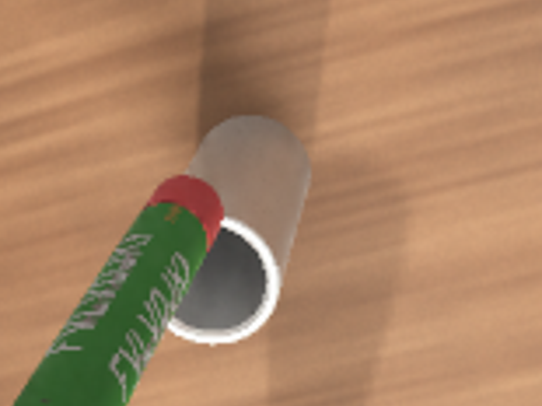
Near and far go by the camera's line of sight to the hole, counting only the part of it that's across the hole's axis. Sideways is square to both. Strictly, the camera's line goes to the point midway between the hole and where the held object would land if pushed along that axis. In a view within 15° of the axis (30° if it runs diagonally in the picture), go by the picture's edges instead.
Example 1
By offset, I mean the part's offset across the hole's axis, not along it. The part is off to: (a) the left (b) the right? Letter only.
a

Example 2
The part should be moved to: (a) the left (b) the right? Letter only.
b

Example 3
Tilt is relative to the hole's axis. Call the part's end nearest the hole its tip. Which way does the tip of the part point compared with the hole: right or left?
Right

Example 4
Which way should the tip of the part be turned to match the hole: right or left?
Left

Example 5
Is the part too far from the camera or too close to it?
Too close to the camera, by 10 mm.

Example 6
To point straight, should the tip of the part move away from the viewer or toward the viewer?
away

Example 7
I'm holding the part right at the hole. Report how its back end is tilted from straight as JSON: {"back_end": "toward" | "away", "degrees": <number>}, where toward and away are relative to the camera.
{"back_end": "away", "degrees": 4}
